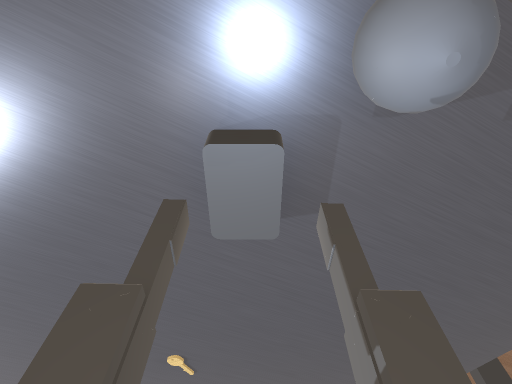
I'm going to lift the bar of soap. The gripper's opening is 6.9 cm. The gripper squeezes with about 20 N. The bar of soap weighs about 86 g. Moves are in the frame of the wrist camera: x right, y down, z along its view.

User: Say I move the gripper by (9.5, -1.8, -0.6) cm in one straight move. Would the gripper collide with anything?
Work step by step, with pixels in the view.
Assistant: Path of the gripper's tip: (253, 213) to (440, 178)
Height above the table: 7.4 cm to 6.7 cm
Nothing is in the way.
Answer: No.

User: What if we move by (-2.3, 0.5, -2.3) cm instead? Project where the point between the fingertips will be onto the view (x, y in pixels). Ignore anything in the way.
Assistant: (201, 227)

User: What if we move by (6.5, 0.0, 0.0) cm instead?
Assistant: (375, 213)

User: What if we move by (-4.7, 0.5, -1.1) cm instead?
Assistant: (158, 225)

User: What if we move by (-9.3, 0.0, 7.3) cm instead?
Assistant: (136, 206)

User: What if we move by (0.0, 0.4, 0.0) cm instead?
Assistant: (253, 220)

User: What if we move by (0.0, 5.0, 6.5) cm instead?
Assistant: (254, 273)

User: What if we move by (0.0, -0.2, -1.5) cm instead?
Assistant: (253, 211)

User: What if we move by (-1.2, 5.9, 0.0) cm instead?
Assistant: (229, 324)
